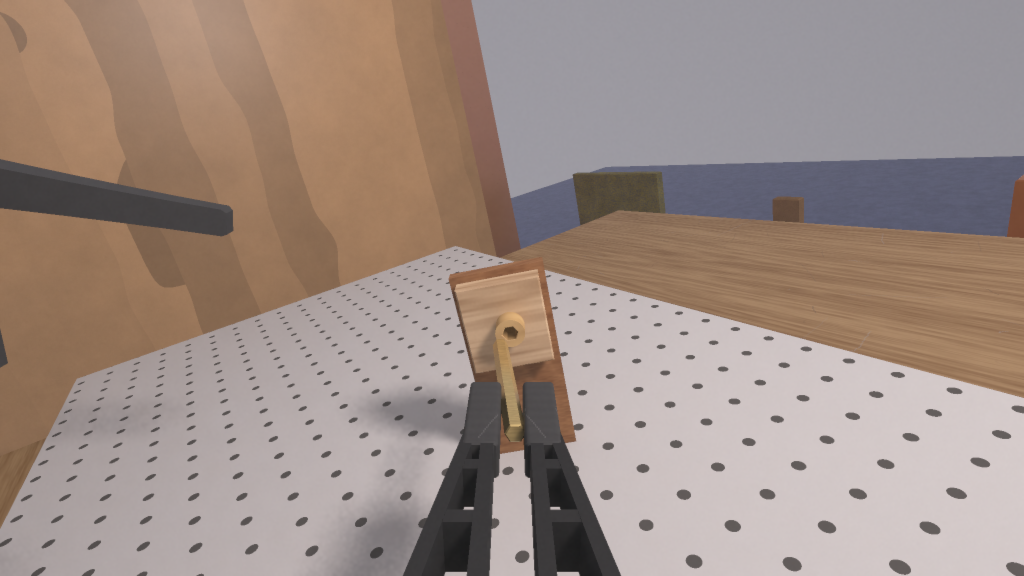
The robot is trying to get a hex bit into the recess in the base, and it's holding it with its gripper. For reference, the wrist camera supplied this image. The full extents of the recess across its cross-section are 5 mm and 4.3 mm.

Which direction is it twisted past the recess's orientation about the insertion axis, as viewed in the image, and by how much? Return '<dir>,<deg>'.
clockwise,11
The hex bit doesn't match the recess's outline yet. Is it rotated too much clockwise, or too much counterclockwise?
It's rotated too much clockwise.
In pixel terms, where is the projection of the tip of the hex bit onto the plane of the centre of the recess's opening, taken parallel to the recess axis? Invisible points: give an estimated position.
(500, 335)
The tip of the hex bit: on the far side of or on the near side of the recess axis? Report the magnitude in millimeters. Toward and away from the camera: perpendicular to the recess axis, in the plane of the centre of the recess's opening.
0.6 mm to the far side
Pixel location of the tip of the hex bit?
(500, 345)
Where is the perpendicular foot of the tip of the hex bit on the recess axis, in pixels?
(510, 343)
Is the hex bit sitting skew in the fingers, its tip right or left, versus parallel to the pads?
Left
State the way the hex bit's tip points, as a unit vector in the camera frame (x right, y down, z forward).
[-0.08, -0.24, 0.97]
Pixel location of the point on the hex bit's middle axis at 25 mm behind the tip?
(506, 380)
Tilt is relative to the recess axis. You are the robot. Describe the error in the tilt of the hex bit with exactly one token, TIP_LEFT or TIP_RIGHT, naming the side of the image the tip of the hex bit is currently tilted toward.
TIP_LEFT
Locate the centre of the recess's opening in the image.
(510, 333)
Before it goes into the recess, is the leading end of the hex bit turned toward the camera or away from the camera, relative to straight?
away
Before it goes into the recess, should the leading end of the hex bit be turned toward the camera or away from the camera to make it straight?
toward
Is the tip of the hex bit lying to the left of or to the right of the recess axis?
Left
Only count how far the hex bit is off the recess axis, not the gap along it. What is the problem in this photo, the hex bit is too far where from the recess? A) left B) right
A
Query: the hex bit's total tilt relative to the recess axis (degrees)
8
